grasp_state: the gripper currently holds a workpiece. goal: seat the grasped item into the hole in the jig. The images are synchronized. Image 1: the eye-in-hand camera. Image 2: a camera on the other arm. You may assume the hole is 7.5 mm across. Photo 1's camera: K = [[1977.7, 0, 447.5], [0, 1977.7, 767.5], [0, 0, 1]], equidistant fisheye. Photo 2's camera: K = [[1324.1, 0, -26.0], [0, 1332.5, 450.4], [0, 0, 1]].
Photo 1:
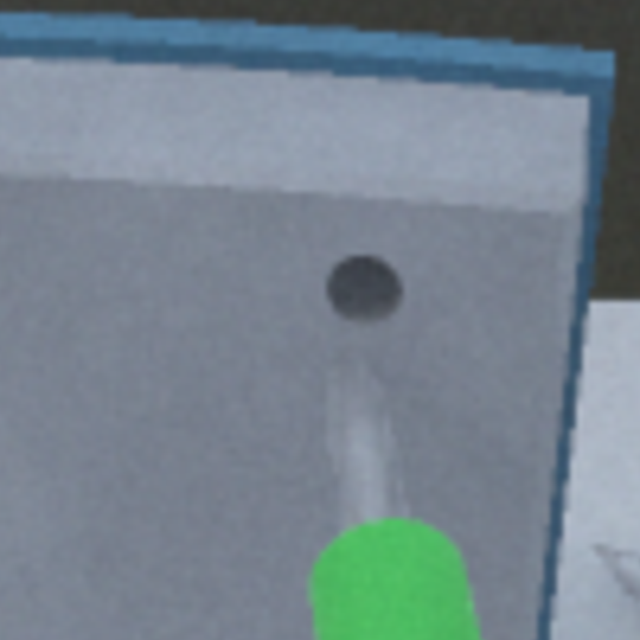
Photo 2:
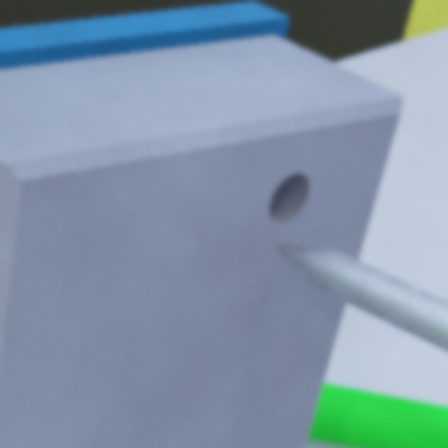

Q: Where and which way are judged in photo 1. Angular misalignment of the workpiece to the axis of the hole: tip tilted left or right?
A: left

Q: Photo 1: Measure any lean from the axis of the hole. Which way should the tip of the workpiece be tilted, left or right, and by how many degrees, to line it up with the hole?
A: Right, 12 degrees

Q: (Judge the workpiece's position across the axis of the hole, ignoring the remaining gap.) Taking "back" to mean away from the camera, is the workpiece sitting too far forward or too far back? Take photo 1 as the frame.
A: too far back

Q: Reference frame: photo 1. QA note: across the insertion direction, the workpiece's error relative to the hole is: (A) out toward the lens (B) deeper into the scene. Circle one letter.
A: B
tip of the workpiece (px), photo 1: (344, 353)
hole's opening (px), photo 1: (364, 289)
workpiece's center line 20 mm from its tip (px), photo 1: (364, 458)
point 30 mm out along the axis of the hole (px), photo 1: (325, 443)
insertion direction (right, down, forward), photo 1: [0.07, -0.64, 0.77]
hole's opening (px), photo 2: (289, 198)
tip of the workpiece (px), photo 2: (278, 246)
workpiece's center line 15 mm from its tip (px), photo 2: (369, 290)
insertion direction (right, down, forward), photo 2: [-0.53, -0.53, 0.66]
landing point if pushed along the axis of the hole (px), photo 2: (271, 242)
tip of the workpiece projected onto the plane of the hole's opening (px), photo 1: (346, 346)

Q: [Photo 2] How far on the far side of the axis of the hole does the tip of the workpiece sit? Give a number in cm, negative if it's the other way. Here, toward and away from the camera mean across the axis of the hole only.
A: +0.2

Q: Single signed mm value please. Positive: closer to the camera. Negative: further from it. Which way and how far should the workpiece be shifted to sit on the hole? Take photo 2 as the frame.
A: 2
